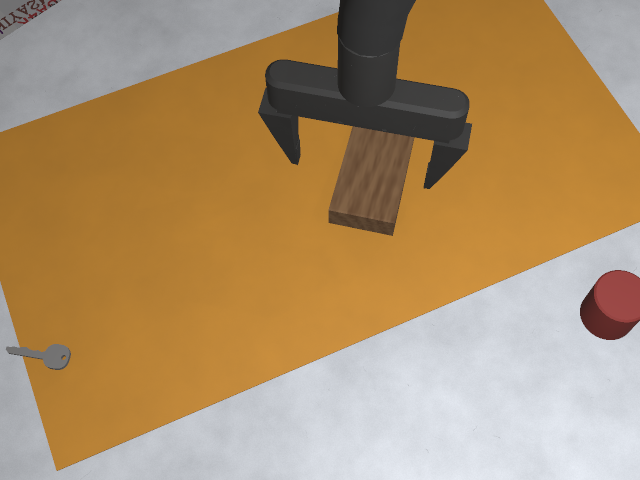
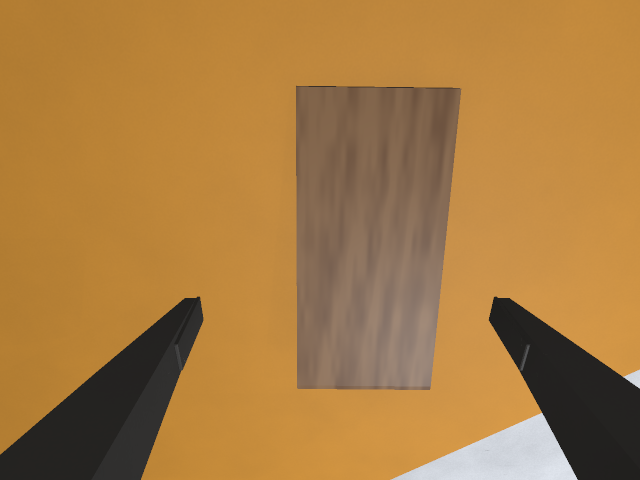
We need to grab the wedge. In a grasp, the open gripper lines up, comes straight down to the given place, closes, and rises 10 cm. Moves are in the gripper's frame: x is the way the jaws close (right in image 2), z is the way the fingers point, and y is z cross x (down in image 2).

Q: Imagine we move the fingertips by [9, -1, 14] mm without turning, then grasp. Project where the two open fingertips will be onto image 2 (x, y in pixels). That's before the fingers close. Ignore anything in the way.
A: [232, 286] and [498, 286]

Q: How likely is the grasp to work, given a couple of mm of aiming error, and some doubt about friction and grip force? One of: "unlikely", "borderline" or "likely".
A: likely

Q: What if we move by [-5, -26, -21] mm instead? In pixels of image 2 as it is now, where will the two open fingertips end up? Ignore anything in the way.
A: [156, 278] and [516, 278]

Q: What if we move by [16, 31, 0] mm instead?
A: [251, 371] and [515, 371]

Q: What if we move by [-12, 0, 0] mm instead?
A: [170, 308] and [459, 308]
